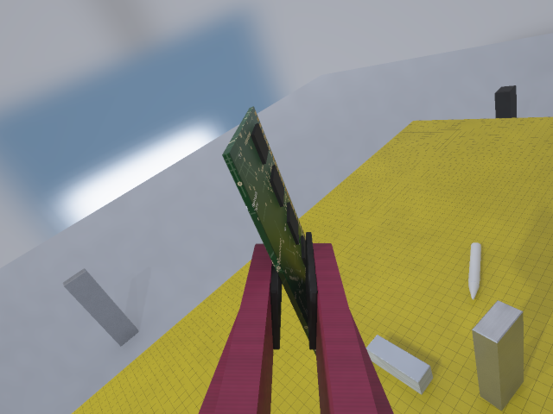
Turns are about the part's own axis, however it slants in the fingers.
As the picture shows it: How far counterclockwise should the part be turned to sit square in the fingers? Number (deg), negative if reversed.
-19
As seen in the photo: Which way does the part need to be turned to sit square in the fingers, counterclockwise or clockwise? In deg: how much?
Clockwise, 19°
